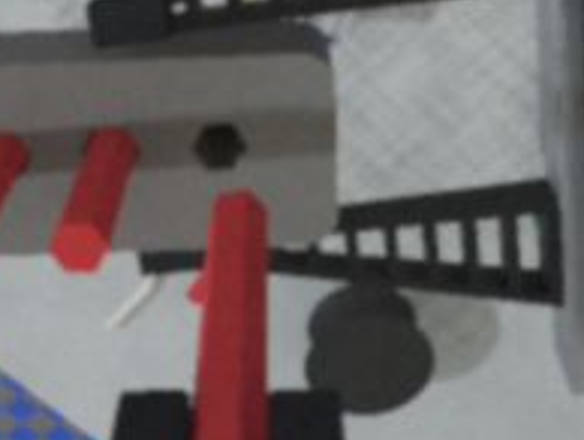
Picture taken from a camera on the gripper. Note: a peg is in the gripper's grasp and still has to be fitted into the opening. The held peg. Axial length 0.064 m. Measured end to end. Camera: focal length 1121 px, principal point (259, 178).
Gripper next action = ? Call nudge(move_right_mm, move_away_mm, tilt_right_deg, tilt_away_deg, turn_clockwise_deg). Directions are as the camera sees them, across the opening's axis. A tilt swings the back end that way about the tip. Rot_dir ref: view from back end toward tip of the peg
nudge(-4.1, 1.9, 0, -3, 11)
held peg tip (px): (238, 213)
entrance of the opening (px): (219, 147)
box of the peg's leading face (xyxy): [210, 188, 266, 238]
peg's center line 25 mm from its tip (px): (234, 294)
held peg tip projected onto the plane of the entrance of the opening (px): (241, 140)
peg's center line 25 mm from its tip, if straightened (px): (234, 286)
